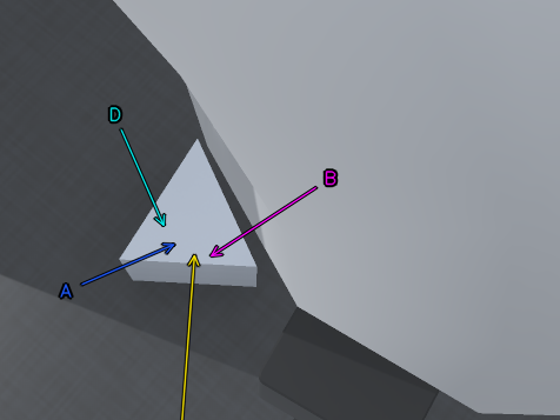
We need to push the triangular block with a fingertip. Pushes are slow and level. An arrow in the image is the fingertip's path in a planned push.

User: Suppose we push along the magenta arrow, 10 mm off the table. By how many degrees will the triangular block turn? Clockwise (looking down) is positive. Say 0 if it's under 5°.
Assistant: 39

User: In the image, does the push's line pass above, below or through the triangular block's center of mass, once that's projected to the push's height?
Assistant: Below it

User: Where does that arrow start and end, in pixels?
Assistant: From (315, 187) to (211, 255)
